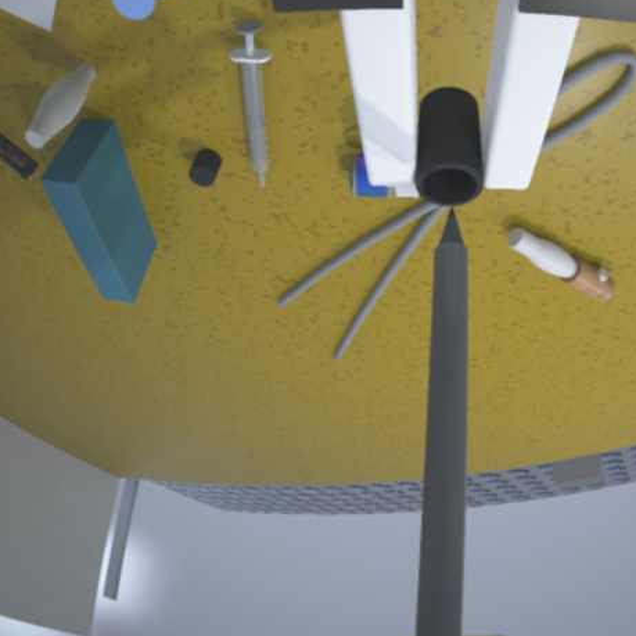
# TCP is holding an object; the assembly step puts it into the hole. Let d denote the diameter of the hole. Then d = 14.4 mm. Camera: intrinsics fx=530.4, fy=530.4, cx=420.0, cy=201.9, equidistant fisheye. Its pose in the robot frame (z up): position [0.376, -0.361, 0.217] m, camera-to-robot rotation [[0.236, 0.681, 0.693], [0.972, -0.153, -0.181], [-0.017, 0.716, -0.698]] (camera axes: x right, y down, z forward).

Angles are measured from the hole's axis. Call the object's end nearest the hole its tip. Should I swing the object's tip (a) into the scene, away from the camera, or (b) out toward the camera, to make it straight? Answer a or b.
b
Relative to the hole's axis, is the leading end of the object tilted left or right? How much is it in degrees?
1° right
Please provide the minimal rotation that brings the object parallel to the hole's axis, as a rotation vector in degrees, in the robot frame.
[-1, 2, 0]
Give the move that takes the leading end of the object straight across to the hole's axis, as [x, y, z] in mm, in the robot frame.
[-2.2, -0.2, 0.2]
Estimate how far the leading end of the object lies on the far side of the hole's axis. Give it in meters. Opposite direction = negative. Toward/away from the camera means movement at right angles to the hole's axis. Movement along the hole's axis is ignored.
0.0021
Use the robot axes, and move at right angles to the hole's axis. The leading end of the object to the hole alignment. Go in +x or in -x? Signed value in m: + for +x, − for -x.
-0.0022
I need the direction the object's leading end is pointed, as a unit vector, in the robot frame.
[-0.06, 0.05, -1.00]
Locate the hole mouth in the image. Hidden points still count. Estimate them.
(449, 186)
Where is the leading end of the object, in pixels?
(452, 208)
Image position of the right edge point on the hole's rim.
(477, 186)
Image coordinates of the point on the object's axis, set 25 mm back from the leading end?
(450, 292)
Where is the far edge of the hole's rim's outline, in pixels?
(449, 203)
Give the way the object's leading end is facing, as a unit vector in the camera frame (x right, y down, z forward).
[0.05, -0.76, 0.65]
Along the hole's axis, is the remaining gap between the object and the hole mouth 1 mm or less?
no
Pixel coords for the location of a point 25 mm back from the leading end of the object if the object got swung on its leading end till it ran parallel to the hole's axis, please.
(452, 294)
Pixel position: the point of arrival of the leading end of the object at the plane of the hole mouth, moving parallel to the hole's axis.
(451, 191)
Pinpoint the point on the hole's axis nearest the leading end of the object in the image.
(449, 203)
